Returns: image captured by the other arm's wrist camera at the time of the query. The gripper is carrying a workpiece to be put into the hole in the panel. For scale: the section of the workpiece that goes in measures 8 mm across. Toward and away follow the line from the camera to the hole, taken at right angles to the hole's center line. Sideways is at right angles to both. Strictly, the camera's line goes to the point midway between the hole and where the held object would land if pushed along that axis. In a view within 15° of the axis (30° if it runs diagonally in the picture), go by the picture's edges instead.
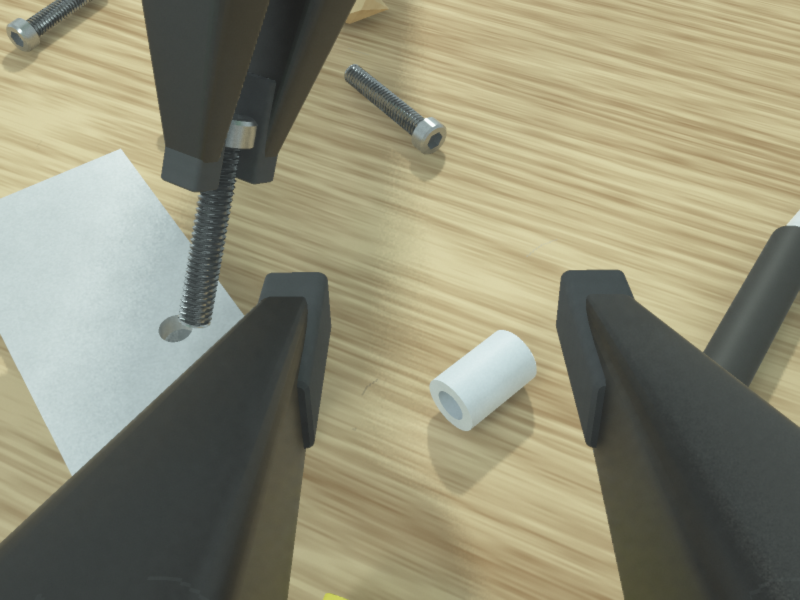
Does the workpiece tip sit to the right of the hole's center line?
Yes
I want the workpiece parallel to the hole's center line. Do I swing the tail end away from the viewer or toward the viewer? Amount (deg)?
Toward, 25°
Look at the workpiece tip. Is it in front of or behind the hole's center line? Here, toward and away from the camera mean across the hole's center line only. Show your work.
Tip at [194, 322], hole at [175, 328]
Gap along the axis ≈ 8.1 mm
Pushed straight in, it lands at [200, 341]
Its miss has a component of 20.3 px toward the viewer
Scale that way ≈ 3.21 px/mm
Offset = 20.3 / 3.21 = 6.3 mm
So: In front
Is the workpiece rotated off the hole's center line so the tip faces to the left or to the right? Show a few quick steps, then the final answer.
Tip at [194, 322]
30 mm back along its center line: [214, 201]
If it were straight, that would be at [166, 236]
The difference has a component of 59.4 px to the right
At about 4.71 px/mm, that's 59.4 / 4.71 = 12.6 mm
Its tail end leans asin(12.6 / 30) = 25° that way, so its tip points to the left
So: Left
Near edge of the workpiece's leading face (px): [199, 329]
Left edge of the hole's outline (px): [159, 333]
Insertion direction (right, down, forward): [0.00, 0.61, 0.79]
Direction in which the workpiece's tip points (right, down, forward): [-0.24, 0.91, 0.34]
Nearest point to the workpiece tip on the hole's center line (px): [168, 308]
